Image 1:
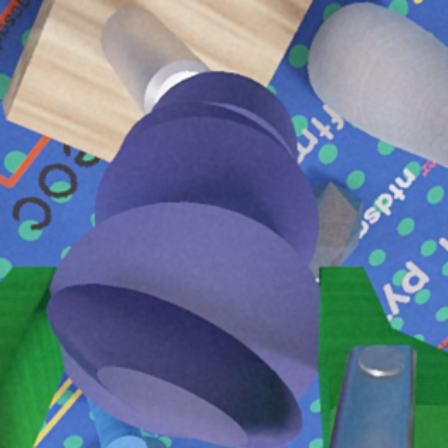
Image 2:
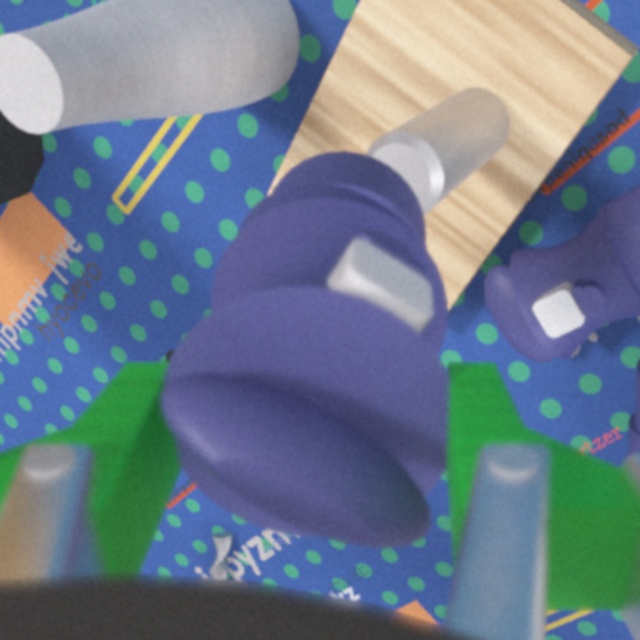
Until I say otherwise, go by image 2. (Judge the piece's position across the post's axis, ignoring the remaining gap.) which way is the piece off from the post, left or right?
right
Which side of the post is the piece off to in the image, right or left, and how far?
Right, 1.8 mm
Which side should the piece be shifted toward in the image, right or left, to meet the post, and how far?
Left, 1.8 mm
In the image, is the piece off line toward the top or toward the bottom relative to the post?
Toward the bottom
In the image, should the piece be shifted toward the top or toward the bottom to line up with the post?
Toward the top
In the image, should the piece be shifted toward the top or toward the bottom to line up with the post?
Toward the top
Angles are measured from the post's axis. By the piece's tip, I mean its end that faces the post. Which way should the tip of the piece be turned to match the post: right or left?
Right
